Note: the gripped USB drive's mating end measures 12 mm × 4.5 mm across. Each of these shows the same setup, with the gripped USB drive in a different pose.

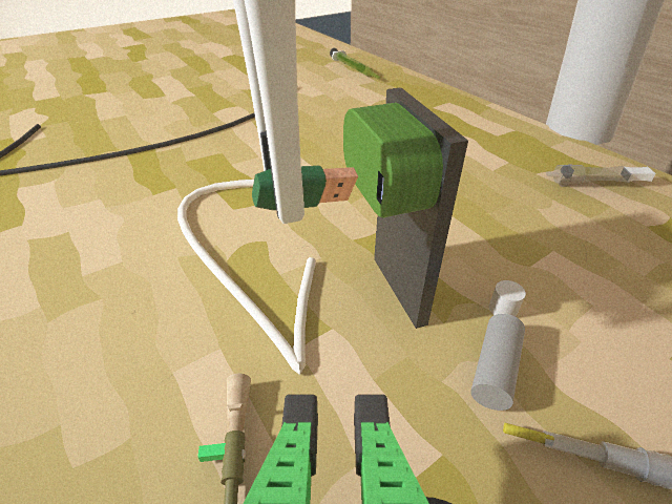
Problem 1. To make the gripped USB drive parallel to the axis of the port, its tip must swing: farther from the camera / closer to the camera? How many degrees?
10° closer
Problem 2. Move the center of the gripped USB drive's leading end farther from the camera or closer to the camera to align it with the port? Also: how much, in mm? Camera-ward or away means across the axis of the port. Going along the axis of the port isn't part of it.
10.8 mm farther
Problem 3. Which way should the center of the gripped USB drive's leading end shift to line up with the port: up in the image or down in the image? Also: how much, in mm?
3.3 mm down
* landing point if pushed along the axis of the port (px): (389,177)
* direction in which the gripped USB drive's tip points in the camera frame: [0.90, -0.13, 0.41]

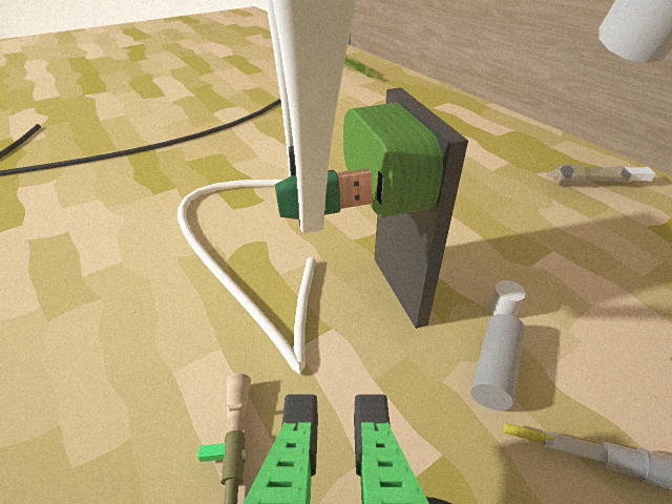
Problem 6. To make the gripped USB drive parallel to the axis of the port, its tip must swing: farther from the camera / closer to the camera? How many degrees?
5° farther
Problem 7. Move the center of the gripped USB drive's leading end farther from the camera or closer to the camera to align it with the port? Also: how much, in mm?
8.0 mm farther
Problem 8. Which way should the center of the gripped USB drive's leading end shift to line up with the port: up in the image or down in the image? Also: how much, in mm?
1.5 mm down
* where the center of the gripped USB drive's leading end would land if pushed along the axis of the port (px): (387,182)
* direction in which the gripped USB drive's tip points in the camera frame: [0.97, -0.18, 0.15]

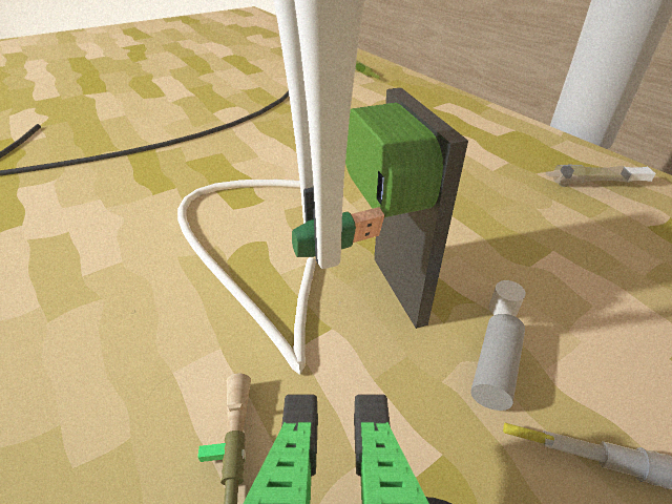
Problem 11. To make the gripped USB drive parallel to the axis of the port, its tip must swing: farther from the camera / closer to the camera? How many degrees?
3° closer
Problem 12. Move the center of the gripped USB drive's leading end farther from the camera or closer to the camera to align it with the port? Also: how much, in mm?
1.8 mm farther
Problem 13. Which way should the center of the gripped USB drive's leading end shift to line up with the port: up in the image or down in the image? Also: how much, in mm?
12.2 mm up
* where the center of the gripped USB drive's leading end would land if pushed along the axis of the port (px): (387,219)
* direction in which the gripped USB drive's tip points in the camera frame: [0.92, -0.25, 0.28]

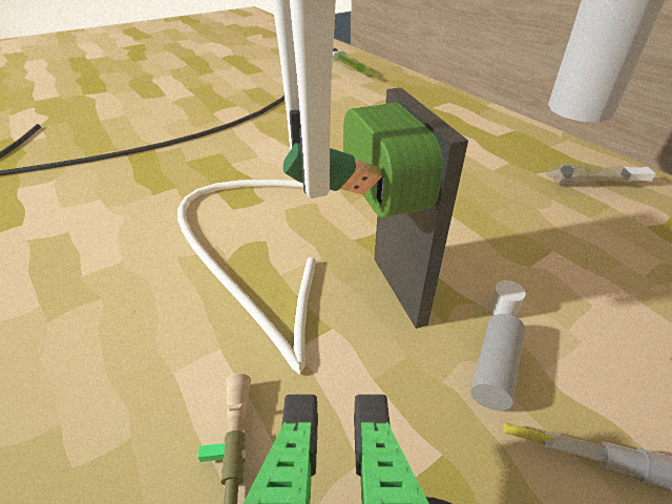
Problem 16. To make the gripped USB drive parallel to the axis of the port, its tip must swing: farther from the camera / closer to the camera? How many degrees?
16° closer
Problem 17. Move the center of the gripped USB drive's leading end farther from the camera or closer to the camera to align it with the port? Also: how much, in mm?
2.2 mm farther
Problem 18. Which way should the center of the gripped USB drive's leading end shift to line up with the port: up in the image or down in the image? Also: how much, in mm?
3.0 mm down
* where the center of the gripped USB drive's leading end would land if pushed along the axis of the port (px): (380,179)
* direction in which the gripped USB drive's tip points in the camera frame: [0.85, 0.14, 0.50]

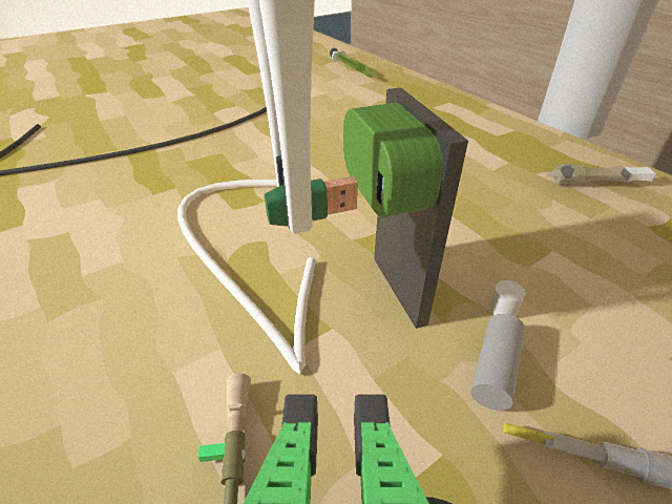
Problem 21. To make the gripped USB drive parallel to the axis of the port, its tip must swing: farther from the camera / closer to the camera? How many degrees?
0°
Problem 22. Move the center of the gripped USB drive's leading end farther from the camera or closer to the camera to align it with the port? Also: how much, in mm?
0.0 mm
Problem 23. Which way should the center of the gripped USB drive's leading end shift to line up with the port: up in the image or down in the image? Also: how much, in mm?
0.0 mm
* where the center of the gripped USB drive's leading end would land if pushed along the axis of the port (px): (379,188)
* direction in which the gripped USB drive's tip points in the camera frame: [0.95, -0.21, 0.24]

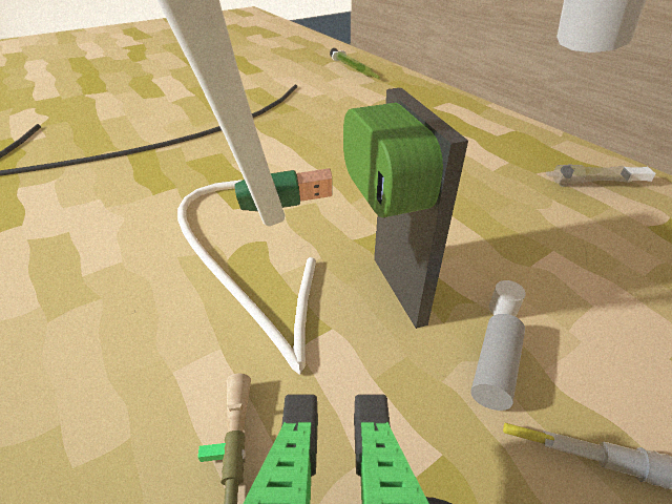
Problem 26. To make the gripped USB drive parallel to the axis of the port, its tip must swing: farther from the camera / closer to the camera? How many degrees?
8° farther
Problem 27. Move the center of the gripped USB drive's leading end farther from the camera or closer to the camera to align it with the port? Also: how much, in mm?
2.7 mm farther
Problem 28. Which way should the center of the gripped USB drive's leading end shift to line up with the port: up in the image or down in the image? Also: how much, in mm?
5.2 mm down
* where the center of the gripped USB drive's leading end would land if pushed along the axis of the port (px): (380,173)
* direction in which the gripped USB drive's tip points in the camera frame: [0.98, -0.17, 0.10]

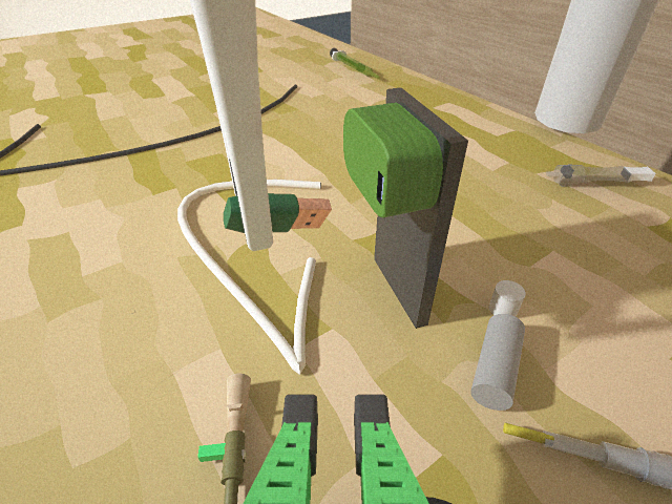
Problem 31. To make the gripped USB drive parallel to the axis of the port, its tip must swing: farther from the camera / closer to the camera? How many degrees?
13° closer
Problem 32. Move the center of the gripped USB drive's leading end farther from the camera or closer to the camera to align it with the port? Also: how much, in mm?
8.6 mm farther
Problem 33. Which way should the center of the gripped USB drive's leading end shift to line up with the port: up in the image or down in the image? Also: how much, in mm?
5.3 mm up
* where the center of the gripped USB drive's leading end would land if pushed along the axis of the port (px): (391,200)
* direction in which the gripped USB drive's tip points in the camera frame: [0.89, -0.04, 0.46]

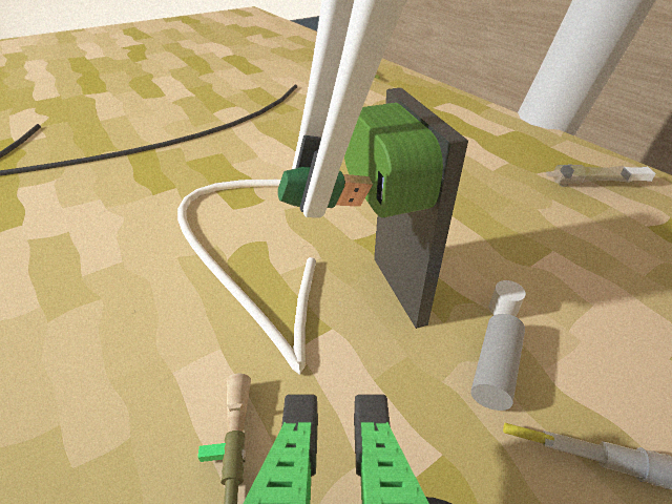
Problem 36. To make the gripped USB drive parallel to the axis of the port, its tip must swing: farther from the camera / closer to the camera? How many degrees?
12° closer
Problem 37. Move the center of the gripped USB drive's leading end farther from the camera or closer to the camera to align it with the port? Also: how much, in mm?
4.2 mm closer
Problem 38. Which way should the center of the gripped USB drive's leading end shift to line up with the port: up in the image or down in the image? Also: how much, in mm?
0.3 mm up
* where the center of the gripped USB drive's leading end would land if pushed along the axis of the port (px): (376,189)
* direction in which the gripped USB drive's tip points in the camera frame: [0.90, 0.00, 0.44]
